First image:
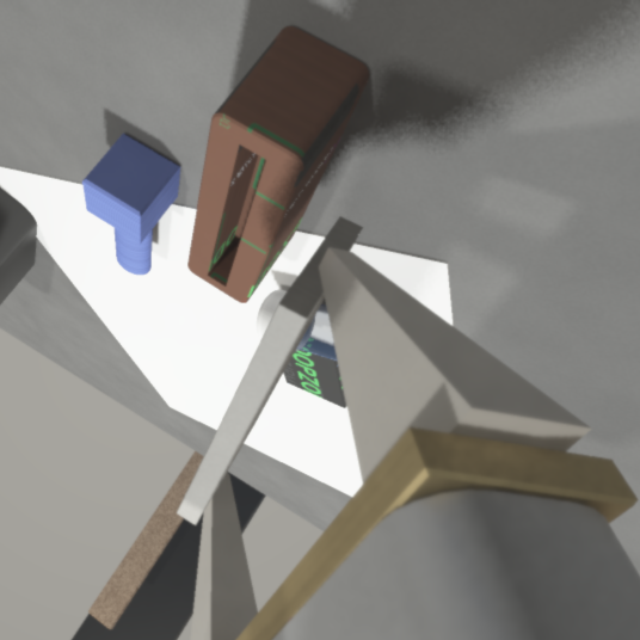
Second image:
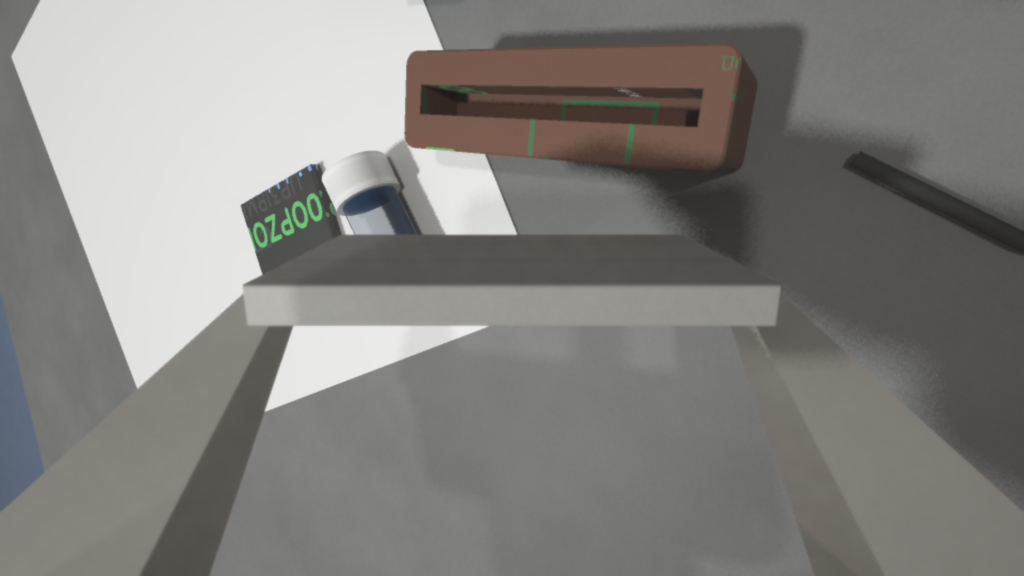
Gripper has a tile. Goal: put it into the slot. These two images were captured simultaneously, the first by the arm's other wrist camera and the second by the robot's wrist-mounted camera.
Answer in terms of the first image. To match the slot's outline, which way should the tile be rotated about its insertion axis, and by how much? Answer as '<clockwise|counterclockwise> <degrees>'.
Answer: clockwise 4.4
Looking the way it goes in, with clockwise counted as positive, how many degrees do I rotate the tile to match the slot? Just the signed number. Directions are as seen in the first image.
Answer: +4.4
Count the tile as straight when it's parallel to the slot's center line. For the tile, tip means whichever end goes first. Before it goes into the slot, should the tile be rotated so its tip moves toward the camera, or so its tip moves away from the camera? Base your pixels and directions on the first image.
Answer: It should be rotated so its tip moves toward the camera.
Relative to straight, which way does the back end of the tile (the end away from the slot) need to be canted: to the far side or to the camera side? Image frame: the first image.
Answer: Far side
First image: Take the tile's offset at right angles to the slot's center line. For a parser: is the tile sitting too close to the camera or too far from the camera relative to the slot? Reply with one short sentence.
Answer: It is too close to the camera.
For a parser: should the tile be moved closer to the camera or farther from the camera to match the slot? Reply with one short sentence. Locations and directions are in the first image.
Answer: It should be moved farther from the camera.
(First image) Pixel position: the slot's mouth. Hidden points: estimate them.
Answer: [231, 228]
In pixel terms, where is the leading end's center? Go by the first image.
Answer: [292, 334]
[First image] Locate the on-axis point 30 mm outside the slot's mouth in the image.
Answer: [169, 312]
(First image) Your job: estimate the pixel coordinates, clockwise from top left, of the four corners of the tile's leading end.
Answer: [340, 215], [363, 226], [255, 424], [238, 414]
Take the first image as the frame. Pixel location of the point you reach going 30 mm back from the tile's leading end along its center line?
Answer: [247, 405]
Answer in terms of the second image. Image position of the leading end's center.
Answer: [512, 247]
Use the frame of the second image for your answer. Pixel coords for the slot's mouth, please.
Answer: [541, 103]
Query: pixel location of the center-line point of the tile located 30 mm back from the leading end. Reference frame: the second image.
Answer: [512, 286]
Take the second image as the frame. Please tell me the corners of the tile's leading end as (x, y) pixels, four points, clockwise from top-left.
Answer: [341, 234], [682, 234], [679, 261], [344, 261]
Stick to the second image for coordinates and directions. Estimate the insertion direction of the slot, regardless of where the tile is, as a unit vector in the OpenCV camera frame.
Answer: [0.49, -0.18, 0.85]
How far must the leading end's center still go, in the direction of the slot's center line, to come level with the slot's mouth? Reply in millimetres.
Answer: 19.9 mm
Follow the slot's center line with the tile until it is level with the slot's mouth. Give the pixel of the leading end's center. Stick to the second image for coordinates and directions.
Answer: [555, 238]
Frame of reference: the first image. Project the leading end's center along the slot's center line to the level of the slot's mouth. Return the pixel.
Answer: [331, 274]
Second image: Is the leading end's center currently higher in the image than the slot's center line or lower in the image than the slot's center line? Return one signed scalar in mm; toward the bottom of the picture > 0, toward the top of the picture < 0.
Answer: +29.5
